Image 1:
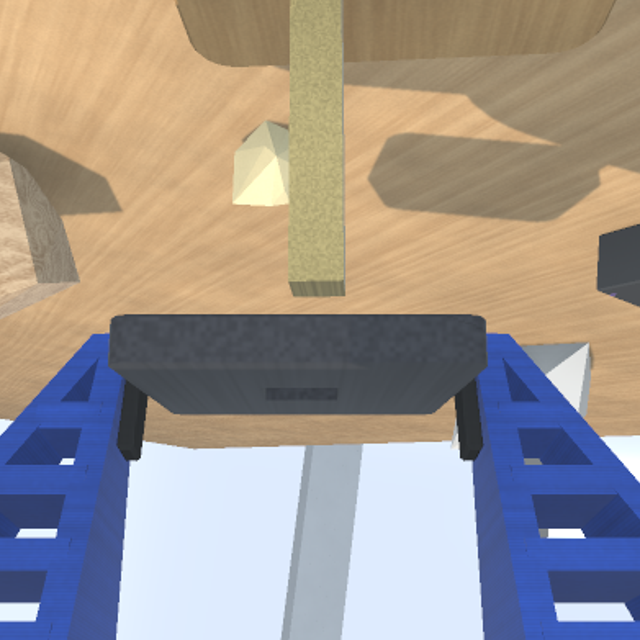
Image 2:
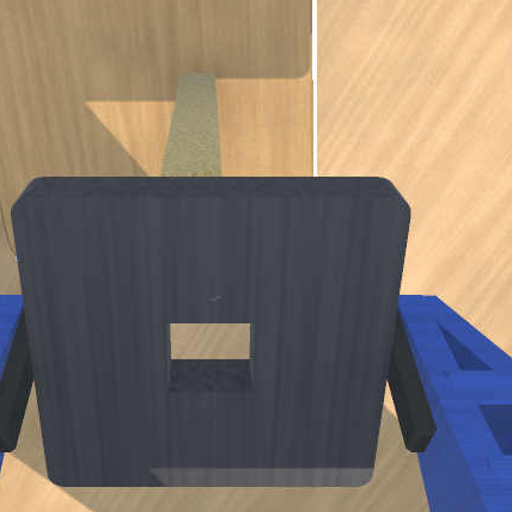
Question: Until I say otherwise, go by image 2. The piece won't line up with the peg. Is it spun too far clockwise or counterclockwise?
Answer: It's spun 4° too far clockwise.

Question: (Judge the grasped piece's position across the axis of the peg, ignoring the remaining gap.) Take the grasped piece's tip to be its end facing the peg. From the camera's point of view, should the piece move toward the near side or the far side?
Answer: Toward the near side.

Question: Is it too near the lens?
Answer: No

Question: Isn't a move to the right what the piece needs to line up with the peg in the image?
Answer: No

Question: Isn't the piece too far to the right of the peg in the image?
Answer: Yes
